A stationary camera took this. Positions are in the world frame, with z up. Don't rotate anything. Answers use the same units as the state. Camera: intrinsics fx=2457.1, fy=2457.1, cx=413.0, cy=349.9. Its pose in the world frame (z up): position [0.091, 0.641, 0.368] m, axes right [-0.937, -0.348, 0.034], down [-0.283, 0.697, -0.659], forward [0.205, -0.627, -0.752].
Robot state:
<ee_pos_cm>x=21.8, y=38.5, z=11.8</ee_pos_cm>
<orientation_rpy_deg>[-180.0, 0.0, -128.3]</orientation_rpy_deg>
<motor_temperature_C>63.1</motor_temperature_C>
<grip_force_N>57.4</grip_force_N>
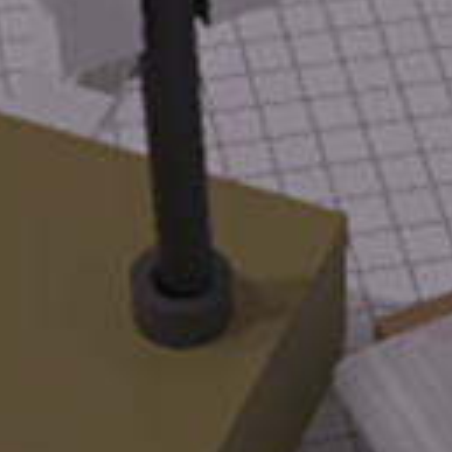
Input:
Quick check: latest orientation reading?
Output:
[-180.0, 0.0, -128.3]
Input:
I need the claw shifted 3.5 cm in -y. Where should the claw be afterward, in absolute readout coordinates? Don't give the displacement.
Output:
x=21.8, y=35.0, z=11.8
